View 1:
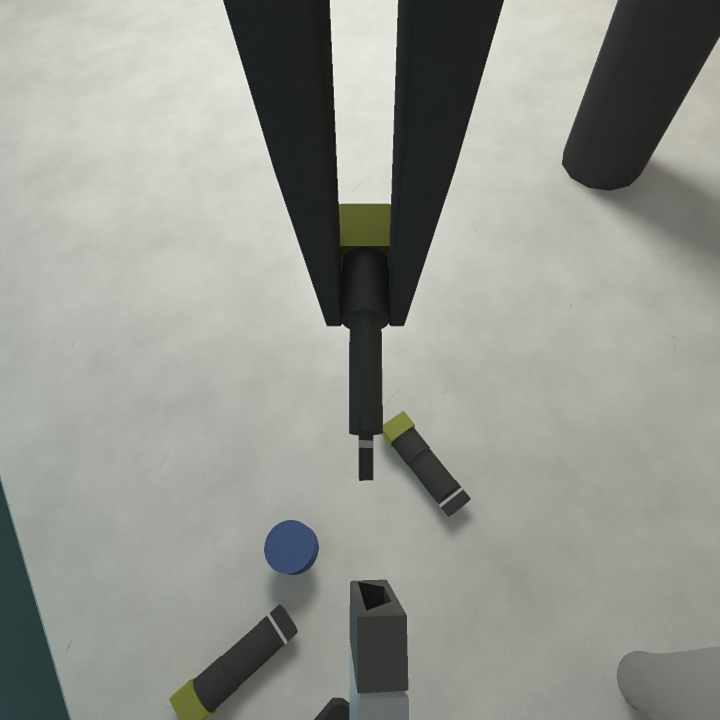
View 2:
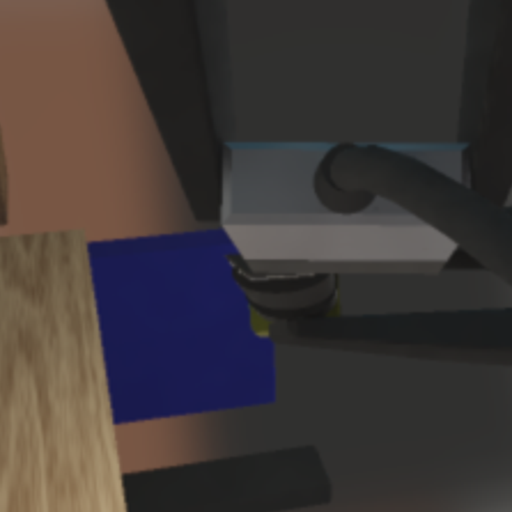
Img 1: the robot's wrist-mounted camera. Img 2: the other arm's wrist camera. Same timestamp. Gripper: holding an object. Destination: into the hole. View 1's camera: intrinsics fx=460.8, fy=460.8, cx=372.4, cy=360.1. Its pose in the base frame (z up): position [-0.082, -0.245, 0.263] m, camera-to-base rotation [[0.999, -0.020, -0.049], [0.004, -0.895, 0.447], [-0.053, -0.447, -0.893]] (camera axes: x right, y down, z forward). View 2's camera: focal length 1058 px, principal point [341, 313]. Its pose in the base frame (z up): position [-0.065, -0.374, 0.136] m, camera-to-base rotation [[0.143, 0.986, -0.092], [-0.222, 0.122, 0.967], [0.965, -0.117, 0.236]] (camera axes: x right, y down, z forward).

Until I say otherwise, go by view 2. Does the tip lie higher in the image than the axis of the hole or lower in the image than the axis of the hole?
Higher
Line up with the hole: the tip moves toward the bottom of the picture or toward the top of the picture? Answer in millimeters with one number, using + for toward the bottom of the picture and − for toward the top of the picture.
1
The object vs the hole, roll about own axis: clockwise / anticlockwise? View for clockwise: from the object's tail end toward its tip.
Clockwise
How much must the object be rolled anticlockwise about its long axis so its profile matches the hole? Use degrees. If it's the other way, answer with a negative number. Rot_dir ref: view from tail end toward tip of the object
4.8
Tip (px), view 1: [366, 480]
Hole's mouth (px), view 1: [374, 594]
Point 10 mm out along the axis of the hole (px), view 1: [374, 535]
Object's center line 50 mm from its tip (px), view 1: [365, 262]
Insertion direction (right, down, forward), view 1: [0.01, 0.97, -0.23]
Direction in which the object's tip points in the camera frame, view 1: [0.01, 0.97, -0.23]
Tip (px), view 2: [278, 260]
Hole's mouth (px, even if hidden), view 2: [345, 242]
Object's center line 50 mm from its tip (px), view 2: [294, 297]
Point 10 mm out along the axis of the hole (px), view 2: [345, 254]
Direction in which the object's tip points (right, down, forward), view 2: [0.00, -0.09, -1.00]
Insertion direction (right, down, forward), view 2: [0.00, -0.09, -1.00]
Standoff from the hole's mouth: 20 mm
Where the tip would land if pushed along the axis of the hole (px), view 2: [268, 237]
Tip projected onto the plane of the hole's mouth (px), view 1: [366, 581]
